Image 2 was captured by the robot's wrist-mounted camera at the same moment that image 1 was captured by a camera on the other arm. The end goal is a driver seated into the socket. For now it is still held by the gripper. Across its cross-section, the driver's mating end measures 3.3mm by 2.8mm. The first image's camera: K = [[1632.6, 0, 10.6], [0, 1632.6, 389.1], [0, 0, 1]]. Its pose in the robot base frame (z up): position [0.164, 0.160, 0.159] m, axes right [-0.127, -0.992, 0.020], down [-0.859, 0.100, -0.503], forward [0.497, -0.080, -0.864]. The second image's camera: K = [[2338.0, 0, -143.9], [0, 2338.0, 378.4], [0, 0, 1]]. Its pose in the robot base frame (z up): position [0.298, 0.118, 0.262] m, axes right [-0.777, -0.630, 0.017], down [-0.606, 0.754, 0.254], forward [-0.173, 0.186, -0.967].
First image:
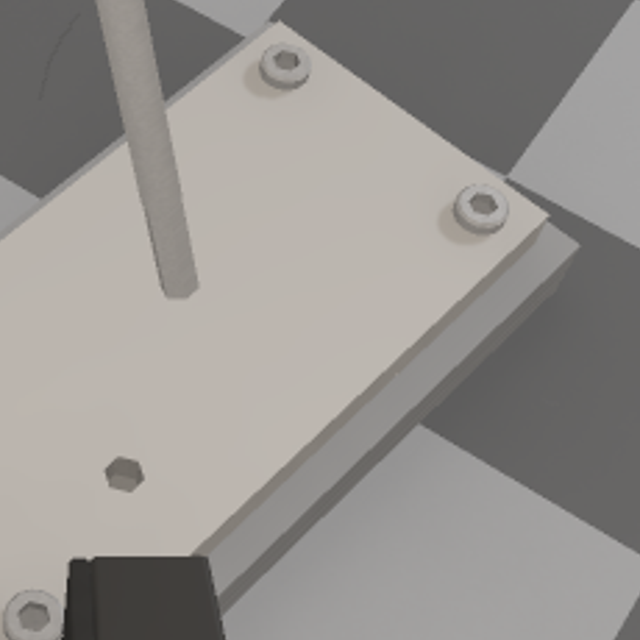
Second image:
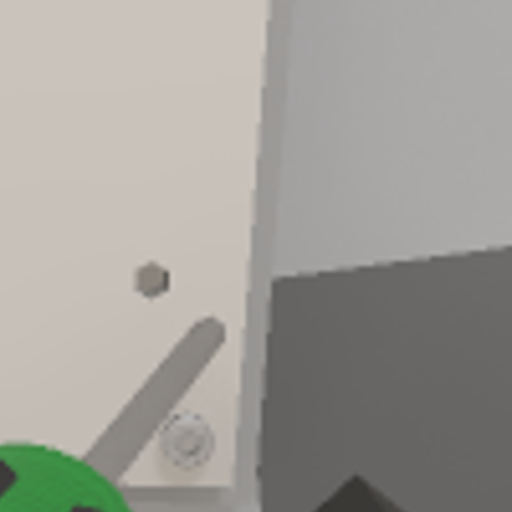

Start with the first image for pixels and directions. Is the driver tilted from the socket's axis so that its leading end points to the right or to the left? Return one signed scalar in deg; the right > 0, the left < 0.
16

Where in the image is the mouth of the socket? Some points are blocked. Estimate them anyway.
(124, 474)

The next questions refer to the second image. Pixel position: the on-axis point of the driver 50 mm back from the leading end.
(91, 480)

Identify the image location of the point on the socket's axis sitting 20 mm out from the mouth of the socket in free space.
(179, 323)

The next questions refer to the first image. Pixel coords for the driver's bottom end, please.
(180, 288)

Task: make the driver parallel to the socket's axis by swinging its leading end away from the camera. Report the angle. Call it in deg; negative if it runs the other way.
11

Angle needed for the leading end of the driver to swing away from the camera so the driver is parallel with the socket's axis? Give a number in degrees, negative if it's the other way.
11

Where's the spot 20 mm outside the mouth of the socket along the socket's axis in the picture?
(142, 371)

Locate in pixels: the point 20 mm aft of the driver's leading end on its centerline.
(139, 95)

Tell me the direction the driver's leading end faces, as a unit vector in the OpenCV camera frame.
[0.22, 0.67, 0.70]

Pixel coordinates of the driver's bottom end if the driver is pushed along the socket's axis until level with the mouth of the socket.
(145, 467)

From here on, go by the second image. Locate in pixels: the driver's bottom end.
(210, 331)

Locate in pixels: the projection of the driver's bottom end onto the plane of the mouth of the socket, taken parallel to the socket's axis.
(161, 262)

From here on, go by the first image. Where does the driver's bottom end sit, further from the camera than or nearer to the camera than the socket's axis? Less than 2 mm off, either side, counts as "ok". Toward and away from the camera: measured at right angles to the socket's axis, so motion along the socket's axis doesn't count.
ok

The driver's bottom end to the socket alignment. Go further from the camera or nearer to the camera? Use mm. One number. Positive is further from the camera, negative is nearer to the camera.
-1

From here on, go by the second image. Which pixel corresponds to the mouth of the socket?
(151, 280)

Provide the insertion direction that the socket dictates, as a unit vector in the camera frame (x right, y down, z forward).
[-0.02, -0.25, 0.97]
